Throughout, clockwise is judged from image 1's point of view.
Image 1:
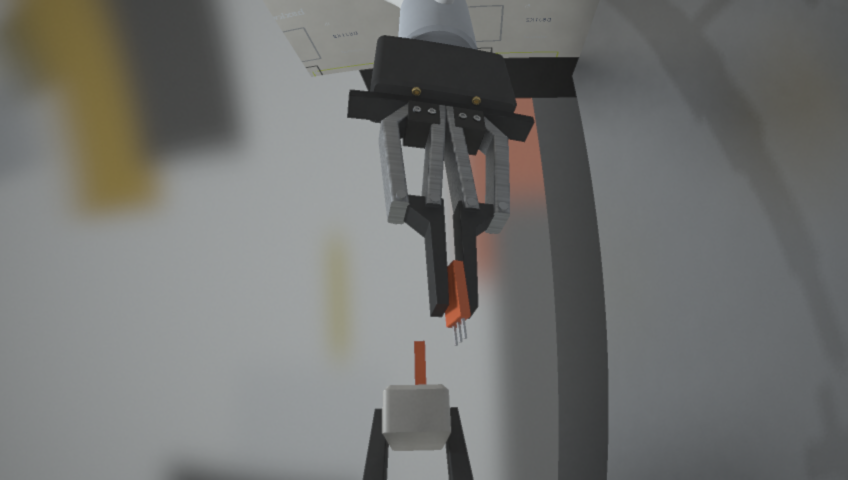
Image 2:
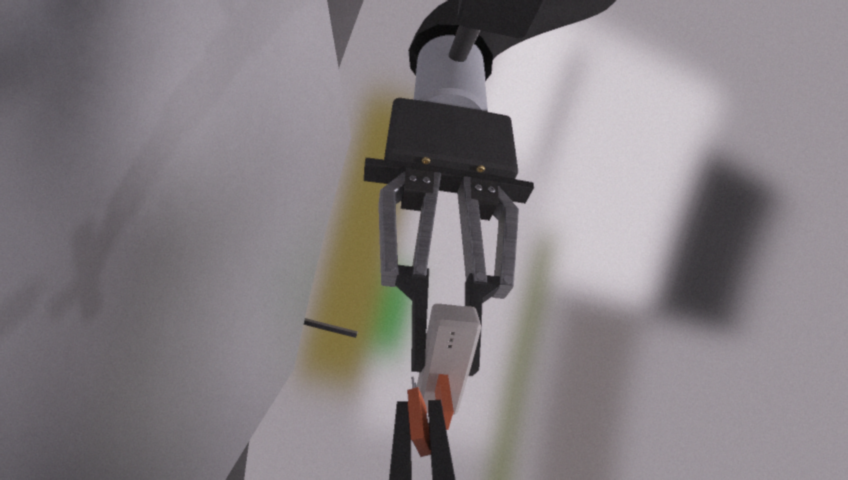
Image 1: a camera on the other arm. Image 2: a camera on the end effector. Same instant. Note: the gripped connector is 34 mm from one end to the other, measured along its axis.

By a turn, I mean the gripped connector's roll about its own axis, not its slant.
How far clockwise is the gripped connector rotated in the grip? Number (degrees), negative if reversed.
14.5
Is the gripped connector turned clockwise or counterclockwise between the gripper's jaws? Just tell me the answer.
Clockwise
